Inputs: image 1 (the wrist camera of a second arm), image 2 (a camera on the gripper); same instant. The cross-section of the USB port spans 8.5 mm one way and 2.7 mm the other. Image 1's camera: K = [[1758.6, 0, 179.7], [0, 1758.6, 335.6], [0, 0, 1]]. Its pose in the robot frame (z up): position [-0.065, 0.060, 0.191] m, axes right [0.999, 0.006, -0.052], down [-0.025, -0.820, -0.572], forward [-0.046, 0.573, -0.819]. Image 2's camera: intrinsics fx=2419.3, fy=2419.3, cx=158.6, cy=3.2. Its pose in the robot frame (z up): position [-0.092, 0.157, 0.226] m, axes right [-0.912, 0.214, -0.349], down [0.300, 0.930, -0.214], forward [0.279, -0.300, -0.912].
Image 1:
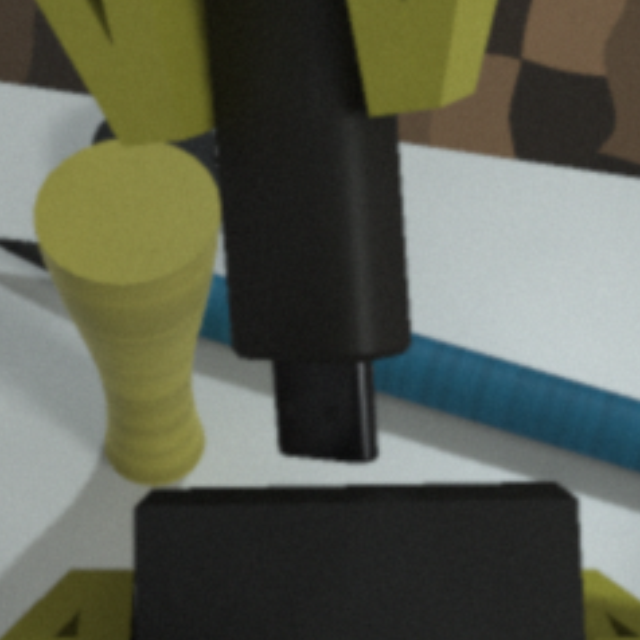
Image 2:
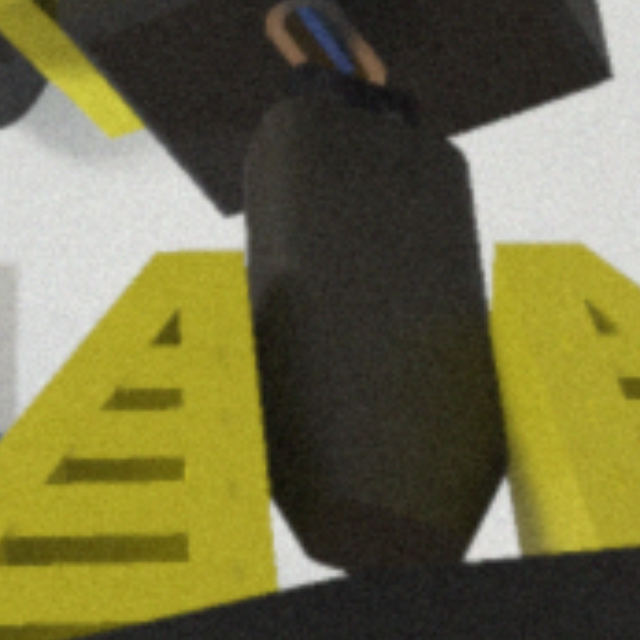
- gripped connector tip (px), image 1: (327, 457)
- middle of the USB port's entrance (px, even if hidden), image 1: (342, 490)
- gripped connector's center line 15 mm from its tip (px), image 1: (312, 235)
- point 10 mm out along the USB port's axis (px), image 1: (337, 340)
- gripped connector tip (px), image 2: (352, 91)
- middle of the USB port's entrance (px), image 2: (326, 50)
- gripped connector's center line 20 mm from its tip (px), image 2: (367, 305)
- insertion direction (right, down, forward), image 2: [-0.03, -0.73, 0.69]
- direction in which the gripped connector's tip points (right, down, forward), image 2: [0.03, -0.54, 0.84]
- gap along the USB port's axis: 2 mm
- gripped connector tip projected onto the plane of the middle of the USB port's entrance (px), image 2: (348, 62)
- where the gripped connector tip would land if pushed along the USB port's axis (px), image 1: (328, 491)
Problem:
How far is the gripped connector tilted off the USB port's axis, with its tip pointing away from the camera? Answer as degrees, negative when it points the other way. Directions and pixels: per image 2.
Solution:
15
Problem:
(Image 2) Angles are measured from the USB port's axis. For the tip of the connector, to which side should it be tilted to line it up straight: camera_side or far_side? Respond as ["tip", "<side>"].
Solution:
["tip", "camera_side"]
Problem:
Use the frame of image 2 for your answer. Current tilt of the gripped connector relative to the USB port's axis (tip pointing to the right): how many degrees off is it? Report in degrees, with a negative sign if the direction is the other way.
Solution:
1
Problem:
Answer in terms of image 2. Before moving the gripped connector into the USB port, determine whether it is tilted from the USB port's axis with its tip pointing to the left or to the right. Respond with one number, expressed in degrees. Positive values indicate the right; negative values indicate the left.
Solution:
1
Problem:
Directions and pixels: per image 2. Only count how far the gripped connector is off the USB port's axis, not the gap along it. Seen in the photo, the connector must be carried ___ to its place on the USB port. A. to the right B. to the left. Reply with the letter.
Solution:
B
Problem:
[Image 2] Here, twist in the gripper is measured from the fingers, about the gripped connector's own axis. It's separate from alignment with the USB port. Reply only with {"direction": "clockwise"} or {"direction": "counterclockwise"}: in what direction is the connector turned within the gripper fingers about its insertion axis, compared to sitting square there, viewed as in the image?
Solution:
{"direction": "clockwise"}
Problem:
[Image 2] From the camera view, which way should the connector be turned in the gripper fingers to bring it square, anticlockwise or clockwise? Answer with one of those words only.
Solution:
anticlockwise
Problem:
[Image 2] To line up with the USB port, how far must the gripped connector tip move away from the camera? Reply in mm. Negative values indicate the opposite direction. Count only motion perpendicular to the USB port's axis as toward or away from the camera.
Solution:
-1
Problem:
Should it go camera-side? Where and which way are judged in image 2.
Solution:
Yes.
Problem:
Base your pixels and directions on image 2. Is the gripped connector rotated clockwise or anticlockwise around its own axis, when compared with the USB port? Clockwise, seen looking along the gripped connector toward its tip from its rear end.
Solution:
anticlockwise
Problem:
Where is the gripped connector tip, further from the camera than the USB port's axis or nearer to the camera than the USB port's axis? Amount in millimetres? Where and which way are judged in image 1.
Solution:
further, 2 mm
